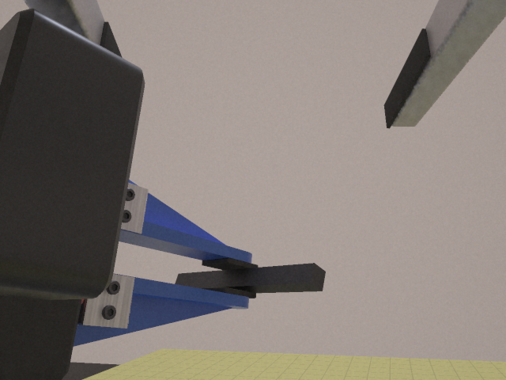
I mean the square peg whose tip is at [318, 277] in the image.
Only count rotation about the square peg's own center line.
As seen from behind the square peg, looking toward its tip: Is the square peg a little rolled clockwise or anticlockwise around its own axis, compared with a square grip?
Anticlockwise
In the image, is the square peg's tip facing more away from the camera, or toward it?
Toward
